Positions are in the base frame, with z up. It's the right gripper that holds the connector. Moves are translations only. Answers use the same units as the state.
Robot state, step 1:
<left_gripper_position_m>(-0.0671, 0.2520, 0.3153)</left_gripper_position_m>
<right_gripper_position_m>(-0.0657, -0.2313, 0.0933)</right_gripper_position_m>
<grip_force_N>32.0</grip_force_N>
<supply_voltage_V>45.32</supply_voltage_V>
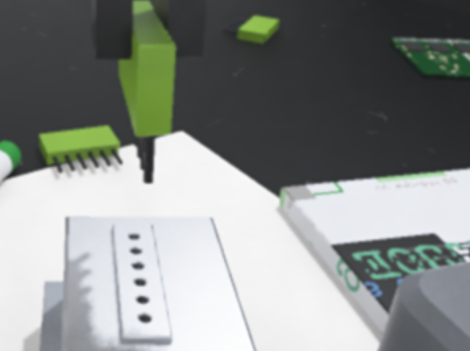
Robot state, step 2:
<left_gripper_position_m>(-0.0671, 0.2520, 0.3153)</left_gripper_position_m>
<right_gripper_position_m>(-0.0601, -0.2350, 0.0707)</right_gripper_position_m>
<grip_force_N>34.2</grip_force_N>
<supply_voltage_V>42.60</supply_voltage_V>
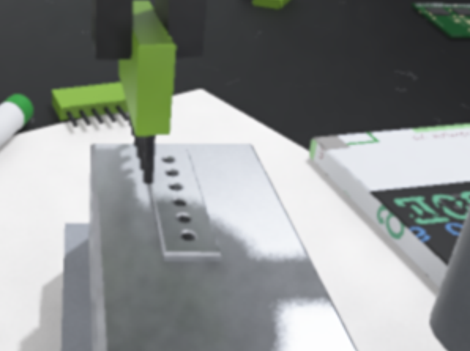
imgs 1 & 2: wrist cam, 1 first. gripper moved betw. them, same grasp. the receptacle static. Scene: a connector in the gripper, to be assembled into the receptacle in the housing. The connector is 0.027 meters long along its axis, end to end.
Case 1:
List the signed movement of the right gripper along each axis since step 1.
(0.0056, -0.0037, -0.0226)
